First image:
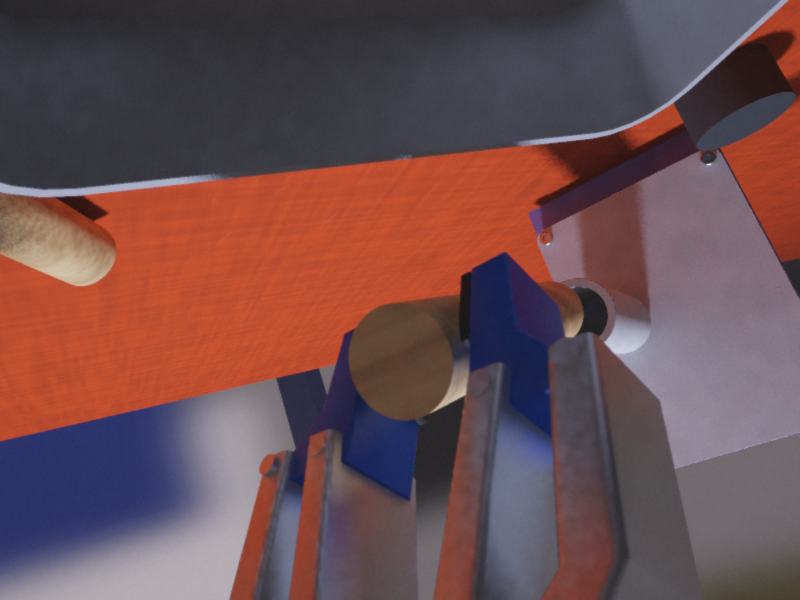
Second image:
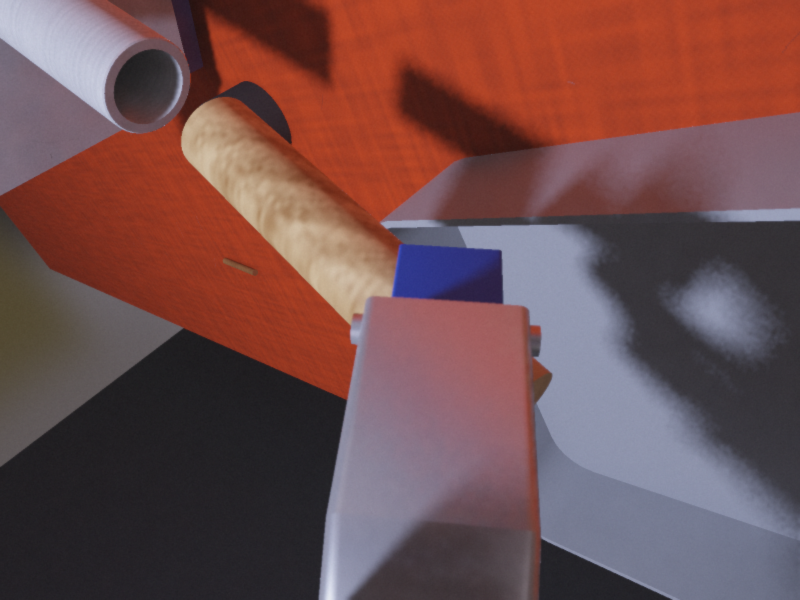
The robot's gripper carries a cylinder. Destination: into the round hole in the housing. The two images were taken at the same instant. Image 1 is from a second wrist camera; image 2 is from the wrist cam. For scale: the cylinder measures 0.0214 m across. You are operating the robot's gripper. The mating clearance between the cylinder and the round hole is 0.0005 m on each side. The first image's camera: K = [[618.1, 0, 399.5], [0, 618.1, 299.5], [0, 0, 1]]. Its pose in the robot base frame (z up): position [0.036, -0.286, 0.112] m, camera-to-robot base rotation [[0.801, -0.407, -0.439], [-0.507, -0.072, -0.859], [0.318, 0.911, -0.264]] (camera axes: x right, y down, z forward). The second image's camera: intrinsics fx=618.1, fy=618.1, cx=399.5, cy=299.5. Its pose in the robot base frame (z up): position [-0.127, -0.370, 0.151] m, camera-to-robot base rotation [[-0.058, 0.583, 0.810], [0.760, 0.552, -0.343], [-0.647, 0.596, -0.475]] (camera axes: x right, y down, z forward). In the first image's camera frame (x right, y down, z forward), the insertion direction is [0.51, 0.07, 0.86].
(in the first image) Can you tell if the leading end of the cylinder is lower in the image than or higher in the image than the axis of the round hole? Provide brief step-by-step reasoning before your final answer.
Tip at (550, 313), round hole at (577, 315)
Gap along the axis ≈ 30.5 mm
Pushed straight in, it lands at (574, 317)
Its miss has a component of 1.8 px down in the image
Scale that way ≈ 2.66 px/mm
Offset = 1.8 / 2.66 = 0.7 mm
Final answer: lower
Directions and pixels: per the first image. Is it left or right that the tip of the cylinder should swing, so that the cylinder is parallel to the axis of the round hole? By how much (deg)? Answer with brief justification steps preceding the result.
Tip at (550, 313)
50 mm back along its center line: (501, 328)
If it were straight, that would be at (494, 303)
The difference has a component of 6.6 px right
At about 3.58 px/mm, that's 6.6 / 3.58 = 1.8 mm
Its tail end leans asin(1.8 / 50) = 2° that way, so its tip points left
Final answer: 2° right
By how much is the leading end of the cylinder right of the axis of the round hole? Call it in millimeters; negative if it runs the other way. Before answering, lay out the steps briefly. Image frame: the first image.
Tip at (550, 313), round hole at (577, 315)
Gap along the axis ≈ 30.5 mm
Pushed straight in, it lands at (574, 317)
Its miss has a component of 2.4 px left
Scale that way ≈ 2.68 px/mm
Offset = 2.4 / 2.68 = 0.9 mm
Final answer: -0.9
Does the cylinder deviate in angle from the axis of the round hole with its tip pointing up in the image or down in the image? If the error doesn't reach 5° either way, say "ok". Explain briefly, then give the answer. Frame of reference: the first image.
Tip at (550, 313)
50 mm back along its center line: (501, 328)
If it were straight, that would be at (494, 303)
The difference has a component of 25.9 px down in the image
At about 3.79 px/mm, that's 25.9 / 3.79 = 6.8 mm
Its tail end leans asin(6.8 / 50) = 8° that way, so its tip points up in the image
Final answer: up
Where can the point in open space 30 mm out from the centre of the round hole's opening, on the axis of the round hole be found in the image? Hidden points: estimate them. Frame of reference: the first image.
(553, 311)
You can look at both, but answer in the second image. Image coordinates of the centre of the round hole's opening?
(149, 87)
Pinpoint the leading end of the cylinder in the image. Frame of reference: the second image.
(218, 134)
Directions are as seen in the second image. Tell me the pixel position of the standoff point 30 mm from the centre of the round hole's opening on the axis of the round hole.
(218, 136)
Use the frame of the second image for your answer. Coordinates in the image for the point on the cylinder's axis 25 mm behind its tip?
(271, 184)
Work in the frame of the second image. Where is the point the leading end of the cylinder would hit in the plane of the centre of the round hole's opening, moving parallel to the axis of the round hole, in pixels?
(147, 85)
